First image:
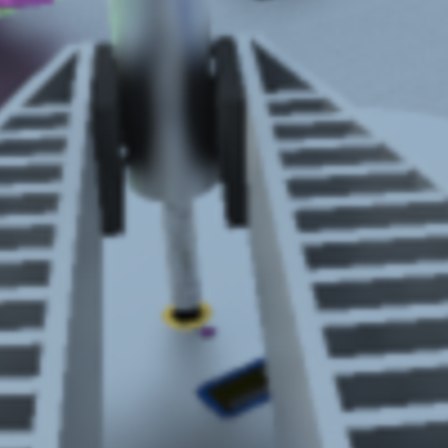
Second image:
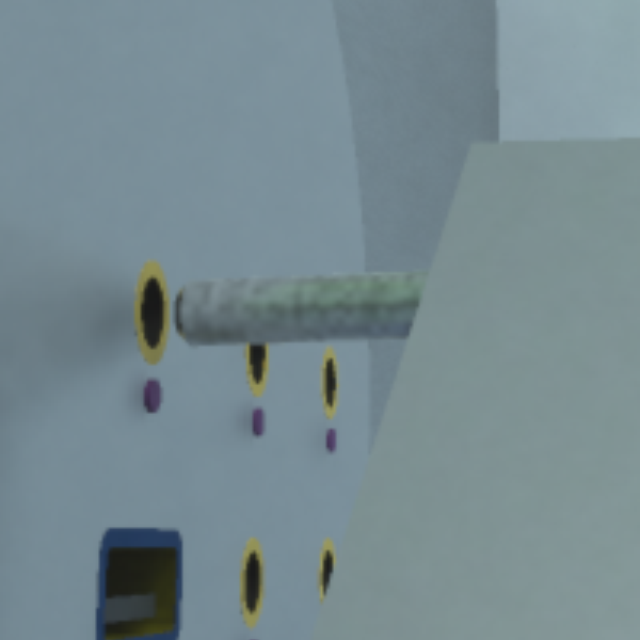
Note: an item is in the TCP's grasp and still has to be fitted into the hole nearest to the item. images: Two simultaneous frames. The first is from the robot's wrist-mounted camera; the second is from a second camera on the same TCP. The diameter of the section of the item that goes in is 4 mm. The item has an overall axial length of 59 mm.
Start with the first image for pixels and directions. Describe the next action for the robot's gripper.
It's lined up and straight, so push it straight in.
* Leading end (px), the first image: (186, 303)
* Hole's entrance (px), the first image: (187, 314)
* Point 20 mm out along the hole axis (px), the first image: (174, 175)
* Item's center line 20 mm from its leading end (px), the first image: (173, 163)
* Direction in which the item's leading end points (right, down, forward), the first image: [0.04, 0.86, 0.51]
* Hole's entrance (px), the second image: (152, 312)
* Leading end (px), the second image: (181, 313)
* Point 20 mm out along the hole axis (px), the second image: (482, 300)
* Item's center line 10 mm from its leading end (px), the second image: (345, 307)
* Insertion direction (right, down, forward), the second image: [-1.00, 0.04, 0.04]
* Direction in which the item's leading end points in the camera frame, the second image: [-1.00, 0.04, 0.04]
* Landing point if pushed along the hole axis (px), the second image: (151, 314)
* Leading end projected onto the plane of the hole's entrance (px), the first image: (187, 314)

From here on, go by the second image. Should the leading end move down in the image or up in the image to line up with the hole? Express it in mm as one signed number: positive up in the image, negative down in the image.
+0.1

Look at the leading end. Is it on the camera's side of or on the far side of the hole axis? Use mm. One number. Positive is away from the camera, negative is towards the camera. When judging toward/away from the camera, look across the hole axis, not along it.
-0.1
